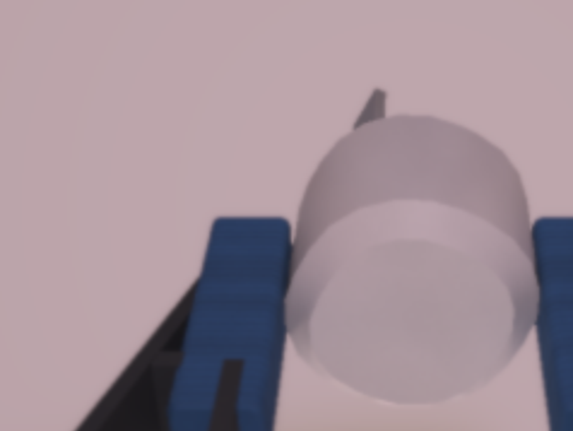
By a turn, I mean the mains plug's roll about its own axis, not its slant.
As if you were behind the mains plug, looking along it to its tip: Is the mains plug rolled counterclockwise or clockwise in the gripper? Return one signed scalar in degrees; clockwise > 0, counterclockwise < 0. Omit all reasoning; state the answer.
28
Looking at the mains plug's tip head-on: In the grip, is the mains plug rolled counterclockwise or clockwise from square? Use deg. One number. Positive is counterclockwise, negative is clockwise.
28
